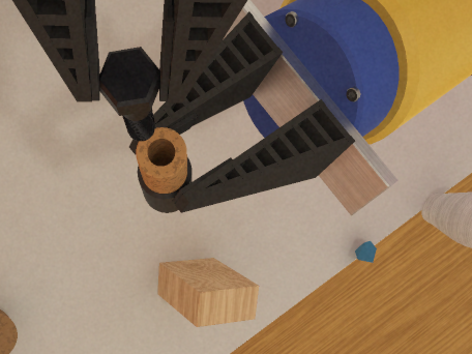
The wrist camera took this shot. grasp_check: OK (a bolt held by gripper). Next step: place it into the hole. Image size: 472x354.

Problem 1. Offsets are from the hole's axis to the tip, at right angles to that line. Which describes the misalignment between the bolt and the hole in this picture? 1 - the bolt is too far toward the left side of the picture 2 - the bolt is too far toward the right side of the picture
1

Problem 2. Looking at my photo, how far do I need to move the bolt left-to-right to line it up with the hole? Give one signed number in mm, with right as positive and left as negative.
+4.2 mm

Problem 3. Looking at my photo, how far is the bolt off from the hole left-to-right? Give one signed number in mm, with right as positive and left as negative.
-4.2 mm

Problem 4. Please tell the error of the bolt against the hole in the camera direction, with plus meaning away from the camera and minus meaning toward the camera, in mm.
+4.0 mm

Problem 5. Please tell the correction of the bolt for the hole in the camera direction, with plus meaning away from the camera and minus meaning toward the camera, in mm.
-4.0 mm
